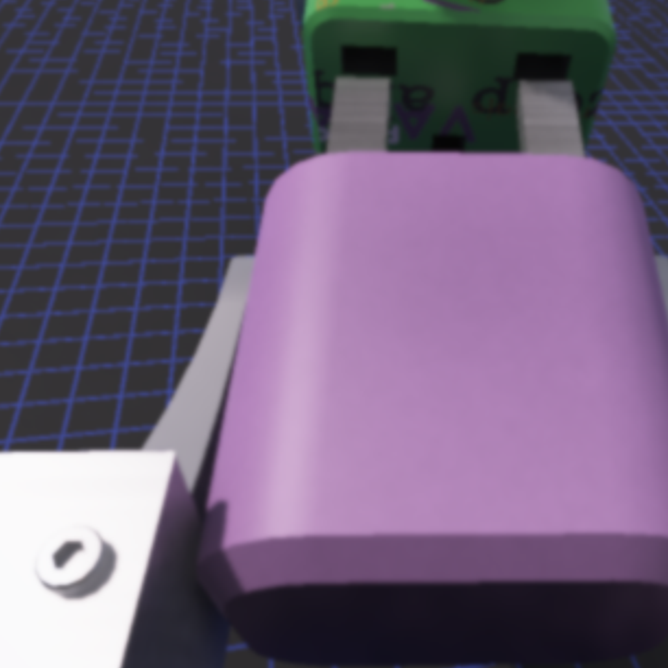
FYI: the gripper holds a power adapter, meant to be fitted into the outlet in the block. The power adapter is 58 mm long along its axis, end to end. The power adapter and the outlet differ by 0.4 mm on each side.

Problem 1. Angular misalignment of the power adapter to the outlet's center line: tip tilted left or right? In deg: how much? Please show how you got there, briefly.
Tip at [451, 146]
50 mm back along its center line: [458, 530]
If it were straight, that would be at [465, 537]
The difference has a component of 6.5 px left
At about 10.9 px/mm, that's 6.5 / 10.9 = 0.6 mm
Its tail end leans asin(0.6 / 50) = 1° that way, so its tip points right
Final answer: right, 1°
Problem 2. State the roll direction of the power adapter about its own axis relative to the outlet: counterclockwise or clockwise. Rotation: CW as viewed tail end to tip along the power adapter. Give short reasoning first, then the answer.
Across its tip, its midline runs from [343, 144] to [558, 147]
Matched to the outlet, that would run from [343, 141] to [557, 150]
So it's rolled about 2° counterclockwise
Final answer: counterclockwise
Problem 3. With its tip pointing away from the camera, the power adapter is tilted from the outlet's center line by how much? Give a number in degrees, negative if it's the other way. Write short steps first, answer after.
If it were straight, the power adapter would be seen about 46° from end-on
It's seen about 44° from end-on
Its tail end leans 46 - 44 = 2° toward the camera, so its tip points away from the camera
Final answer: 2
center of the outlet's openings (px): [451, 118]
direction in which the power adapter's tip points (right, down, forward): [-0.02, -0.76, 0.65]
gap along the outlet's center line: 5.5 mm
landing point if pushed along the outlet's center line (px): [450, 116]
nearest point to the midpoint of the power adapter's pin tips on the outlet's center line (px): [452, 148]
